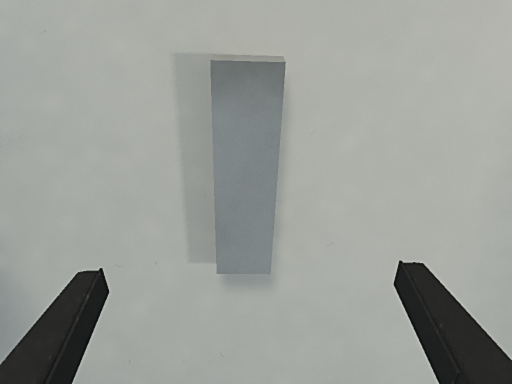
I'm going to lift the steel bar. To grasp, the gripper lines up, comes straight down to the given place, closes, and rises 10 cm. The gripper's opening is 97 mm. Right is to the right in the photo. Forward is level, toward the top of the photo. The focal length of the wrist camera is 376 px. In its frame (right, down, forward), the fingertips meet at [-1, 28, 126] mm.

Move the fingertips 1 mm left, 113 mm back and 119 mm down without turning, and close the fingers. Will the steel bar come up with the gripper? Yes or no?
No
